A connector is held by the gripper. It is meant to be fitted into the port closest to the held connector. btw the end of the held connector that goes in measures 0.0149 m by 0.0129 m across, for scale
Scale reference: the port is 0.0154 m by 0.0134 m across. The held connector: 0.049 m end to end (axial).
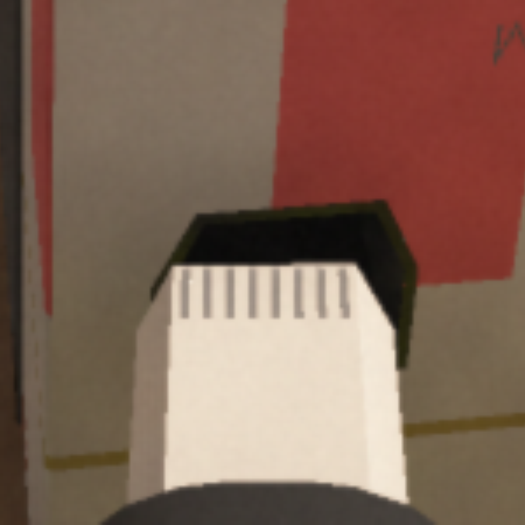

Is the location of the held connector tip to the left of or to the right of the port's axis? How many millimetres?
left, 2 mm

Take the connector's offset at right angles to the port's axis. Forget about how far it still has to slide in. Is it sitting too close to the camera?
Yes

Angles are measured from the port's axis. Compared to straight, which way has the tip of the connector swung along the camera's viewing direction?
Away from the camera

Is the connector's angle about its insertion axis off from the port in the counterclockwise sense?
Yes.

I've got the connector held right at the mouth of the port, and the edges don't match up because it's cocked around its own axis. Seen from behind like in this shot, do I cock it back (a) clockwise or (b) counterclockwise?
a

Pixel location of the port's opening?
[284, 295]

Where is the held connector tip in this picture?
[265, 341]

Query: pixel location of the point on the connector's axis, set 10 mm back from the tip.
[266, 494]

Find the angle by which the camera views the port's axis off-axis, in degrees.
49.3 degrees

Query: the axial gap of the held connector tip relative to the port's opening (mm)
7 mm

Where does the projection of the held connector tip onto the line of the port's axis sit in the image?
[305, 392]

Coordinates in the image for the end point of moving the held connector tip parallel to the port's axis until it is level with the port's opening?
[246, 246]
